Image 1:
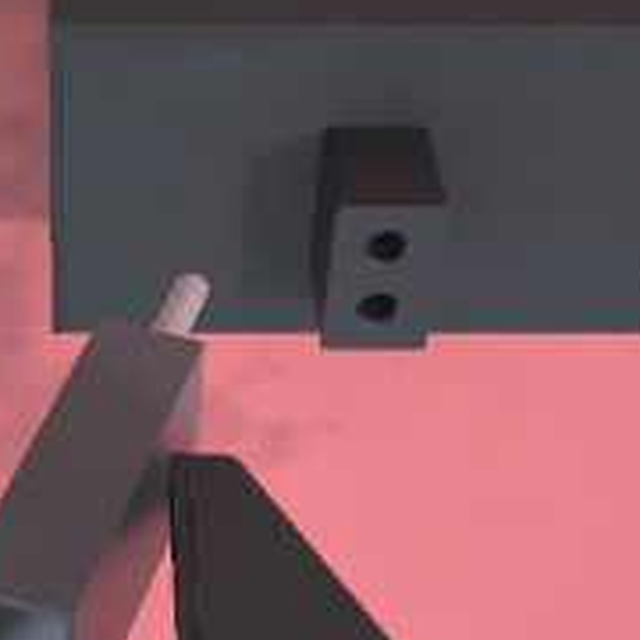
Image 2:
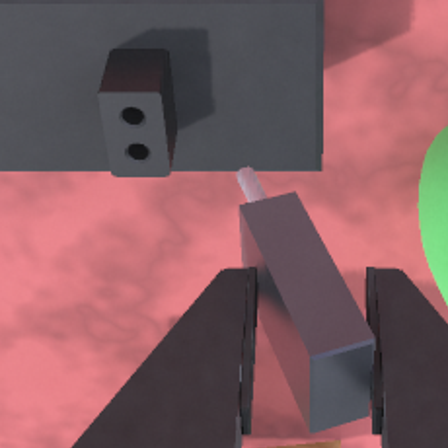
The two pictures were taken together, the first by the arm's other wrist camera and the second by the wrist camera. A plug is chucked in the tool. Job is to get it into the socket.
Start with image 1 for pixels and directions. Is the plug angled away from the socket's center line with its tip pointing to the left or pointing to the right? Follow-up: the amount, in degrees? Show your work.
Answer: Tip at (190, 318)
20 mm back along its center line: (75, 552)
If it were straight, that would be at (208, 570)
The difference has a component of 129.4 px to the left
At about 19.01 px/mm, that's 129.4 / 19.01 = 6.8 mm
Its back end leans asin(6.8 / 20) = 20° that way, so its tip points to the right
Final answer: 20 degrees right
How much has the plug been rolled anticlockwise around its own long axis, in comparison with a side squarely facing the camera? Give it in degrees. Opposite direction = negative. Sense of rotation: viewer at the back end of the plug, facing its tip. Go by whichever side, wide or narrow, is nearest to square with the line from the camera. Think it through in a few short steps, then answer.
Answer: Across its tip, its midline runs from (175, 315) to (205, 322)
Square to the camera, that would run from (176, 311) to (204, 325)
So it's rolled about 17° anticlockwise
Final answer: 17
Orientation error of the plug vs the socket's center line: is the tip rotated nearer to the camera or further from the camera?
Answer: further
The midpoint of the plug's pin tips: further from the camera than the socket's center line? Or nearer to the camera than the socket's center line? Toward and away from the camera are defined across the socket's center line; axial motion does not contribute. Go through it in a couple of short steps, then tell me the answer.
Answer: Image 1: tip at (190, 318), socket at (382, 280)
Image 2: tip at (246, 192), socket at (135, 136)
Let g be the gap along the axis, d the offset away from image 1's camera, and s the offset to the right in image 1
s ≈ -12.0 mm
In image 1 it looks 0.0 mm out along the axis: 0.65 g + 0.75 d + 0.06 s = 0.0
In image 2 it looks 3.4 mm out along the axis: 0.63 g - 0.7 d + 0.34 s = 3.4
Solving: g = 6.6 mm, d = -4.8 mm
Final answer: nearer
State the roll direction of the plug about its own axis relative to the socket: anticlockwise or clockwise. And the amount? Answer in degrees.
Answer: 0 degrees
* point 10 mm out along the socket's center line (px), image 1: (403, 388)
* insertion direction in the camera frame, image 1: [0.00, -0.67, 0.74]
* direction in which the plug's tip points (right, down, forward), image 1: [0.35, -0.63, 0.70]
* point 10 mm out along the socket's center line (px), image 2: (123, 194)
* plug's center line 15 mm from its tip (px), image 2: (291, 285)
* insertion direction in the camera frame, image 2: [0.00, -0.67, 0.74]
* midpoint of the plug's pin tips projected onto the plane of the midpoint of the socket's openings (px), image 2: (248, 153)
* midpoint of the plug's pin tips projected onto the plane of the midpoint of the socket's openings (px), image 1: (185, 249)
